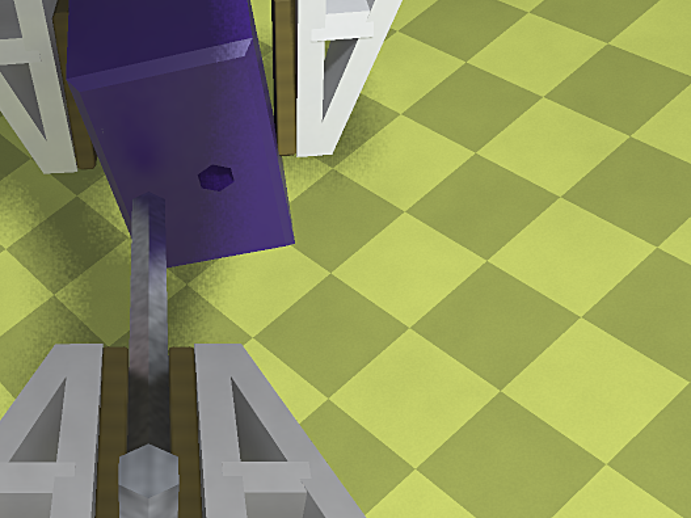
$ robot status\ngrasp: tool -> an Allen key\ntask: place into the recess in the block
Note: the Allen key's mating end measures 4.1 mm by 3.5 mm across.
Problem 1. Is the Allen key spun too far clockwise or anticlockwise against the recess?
clockwise
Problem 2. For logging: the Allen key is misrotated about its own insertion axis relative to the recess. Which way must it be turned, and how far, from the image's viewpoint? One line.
counterclockwise 15 degrees
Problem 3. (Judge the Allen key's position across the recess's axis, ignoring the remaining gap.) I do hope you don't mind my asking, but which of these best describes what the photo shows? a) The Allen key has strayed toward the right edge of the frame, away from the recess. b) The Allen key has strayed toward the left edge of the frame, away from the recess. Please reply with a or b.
b
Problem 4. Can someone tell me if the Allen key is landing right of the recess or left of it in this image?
It's landing left of it.
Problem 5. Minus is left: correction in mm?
7.6 mm
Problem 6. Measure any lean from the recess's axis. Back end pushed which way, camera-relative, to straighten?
Away from the camera.
